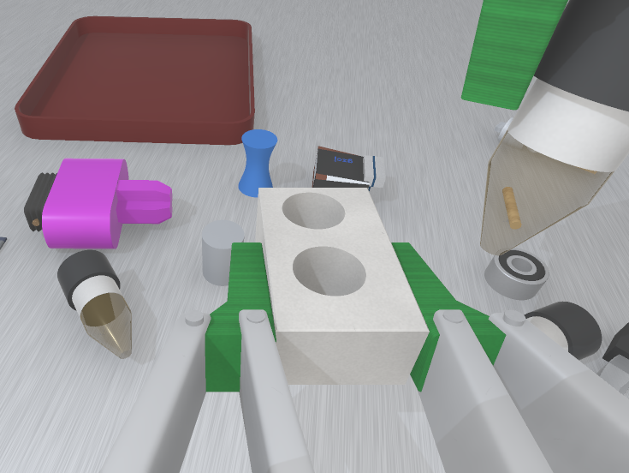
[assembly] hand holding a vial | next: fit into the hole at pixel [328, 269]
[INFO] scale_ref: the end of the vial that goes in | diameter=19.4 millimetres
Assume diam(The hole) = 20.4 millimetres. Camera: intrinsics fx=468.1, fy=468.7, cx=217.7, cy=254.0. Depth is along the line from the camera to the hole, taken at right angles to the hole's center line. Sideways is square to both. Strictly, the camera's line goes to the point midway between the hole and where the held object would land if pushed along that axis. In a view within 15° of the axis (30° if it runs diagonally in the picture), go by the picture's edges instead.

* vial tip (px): (491,248)
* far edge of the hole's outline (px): (339,248)
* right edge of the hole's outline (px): (364,281)
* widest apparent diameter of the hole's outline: 74 px
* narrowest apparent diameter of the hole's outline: 48 px
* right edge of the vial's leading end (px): (502,253)
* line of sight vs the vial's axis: 66°
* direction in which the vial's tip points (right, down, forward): [-0.19, 0.78, 0.59]
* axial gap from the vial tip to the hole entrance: 22 mm
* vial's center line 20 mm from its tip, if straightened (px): (530,170)
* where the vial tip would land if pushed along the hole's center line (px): (457,316)
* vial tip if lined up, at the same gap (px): (342,204)
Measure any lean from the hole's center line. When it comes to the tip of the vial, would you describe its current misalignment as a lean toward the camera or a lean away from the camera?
Toward
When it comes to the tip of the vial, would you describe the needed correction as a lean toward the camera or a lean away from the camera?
Away
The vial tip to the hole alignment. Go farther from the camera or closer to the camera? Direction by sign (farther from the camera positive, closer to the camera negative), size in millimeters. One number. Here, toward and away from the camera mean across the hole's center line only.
1
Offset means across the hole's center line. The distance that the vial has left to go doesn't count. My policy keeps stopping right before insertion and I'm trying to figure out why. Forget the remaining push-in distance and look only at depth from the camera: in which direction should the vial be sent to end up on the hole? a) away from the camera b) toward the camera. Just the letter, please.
a
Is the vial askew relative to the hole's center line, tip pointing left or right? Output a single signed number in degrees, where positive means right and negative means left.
-8
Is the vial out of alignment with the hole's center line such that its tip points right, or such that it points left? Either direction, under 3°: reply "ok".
left
